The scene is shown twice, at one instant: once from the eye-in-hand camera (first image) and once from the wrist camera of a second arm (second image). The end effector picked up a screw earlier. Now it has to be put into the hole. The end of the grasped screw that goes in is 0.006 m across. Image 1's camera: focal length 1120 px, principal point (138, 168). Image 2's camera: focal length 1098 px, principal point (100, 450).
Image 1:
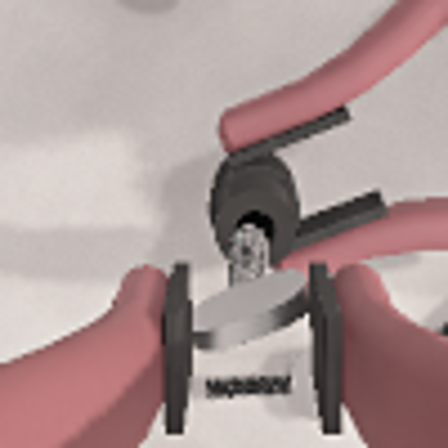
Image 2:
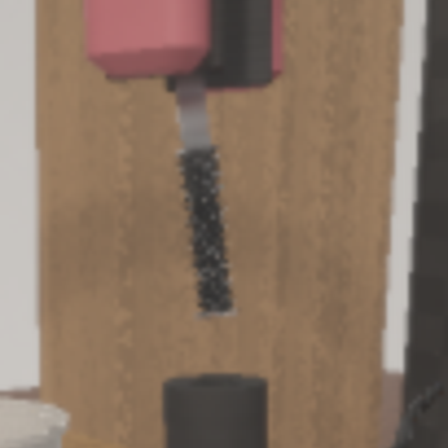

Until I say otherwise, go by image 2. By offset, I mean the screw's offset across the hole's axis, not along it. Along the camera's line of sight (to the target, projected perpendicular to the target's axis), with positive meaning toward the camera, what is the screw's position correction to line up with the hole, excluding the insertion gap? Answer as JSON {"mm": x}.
{"mm": 1.2}
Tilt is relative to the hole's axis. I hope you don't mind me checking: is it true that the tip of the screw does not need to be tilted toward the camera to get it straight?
Yes
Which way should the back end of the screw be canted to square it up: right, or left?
It should be canted right.
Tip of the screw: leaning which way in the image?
Right
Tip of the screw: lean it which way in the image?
Left
